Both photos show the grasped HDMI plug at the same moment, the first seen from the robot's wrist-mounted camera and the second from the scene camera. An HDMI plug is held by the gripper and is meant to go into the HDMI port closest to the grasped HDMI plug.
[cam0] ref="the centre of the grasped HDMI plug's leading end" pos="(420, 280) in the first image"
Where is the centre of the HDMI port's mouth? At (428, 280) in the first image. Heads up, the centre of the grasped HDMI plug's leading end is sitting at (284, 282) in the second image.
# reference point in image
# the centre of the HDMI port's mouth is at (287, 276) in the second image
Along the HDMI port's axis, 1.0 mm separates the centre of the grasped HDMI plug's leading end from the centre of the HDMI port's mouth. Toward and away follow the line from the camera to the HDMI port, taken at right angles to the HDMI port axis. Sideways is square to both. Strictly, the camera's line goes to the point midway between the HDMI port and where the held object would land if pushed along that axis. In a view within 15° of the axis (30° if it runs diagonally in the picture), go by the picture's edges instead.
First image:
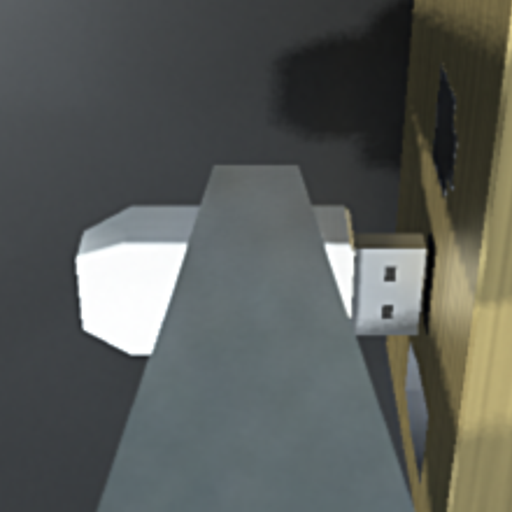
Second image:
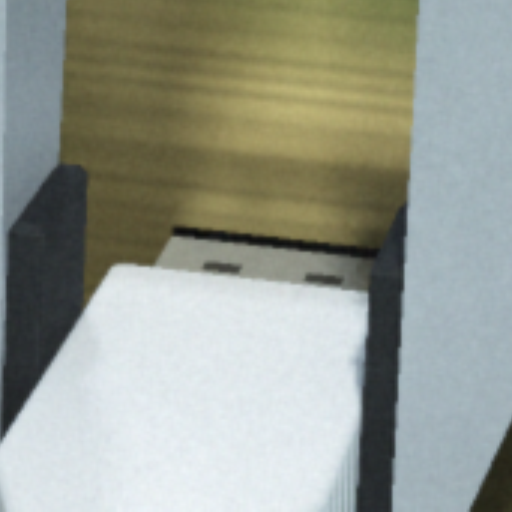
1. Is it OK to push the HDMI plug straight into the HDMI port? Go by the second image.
Yes. It's lined up and straight, so slide it straight in.
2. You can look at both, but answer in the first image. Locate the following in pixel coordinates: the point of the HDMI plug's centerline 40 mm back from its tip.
(102, 280)
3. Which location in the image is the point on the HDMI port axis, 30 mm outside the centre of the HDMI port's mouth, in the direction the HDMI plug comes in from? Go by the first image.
(190, 279)
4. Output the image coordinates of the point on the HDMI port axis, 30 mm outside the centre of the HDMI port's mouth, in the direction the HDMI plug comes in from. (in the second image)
(182, 483)
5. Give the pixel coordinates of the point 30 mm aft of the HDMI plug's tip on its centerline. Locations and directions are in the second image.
(179, 490)
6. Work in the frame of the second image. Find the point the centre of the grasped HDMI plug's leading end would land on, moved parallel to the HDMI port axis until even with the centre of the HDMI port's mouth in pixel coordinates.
(287, 276)
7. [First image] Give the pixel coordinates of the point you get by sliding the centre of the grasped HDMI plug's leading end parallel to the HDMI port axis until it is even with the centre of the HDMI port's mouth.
(428, 280)
